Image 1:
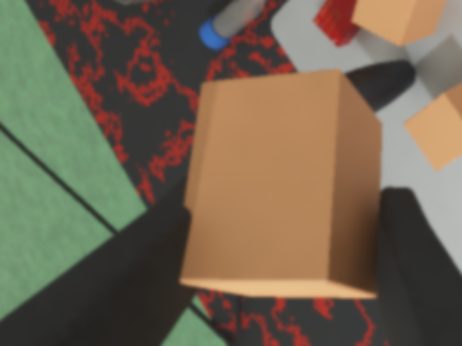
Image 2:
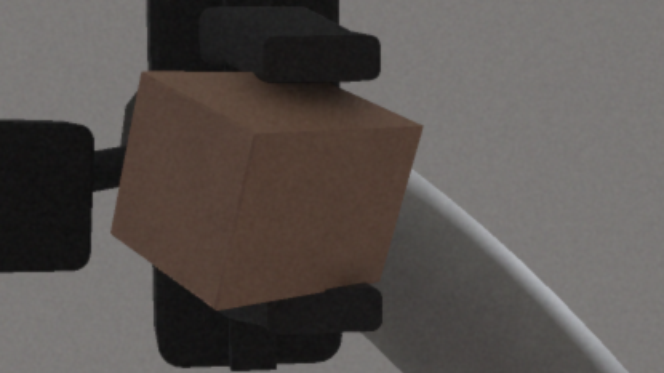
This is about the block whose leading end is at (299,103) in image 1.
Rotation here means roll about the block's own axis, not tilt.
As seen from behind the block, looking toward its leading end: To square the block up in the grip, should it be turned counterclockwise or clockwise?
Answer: clockwise

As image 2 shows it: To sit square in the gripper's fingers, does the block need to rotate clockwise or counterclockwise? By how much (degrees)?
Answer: 20° counterclockwise

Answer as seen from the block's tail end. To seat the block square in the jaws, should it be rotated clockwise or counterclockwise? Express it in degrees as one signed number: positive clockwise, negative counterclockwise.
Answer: 20

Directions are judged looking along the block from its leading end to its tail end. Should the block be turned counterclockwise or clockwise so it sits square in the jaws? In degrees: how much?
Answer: 20° counterclockwise
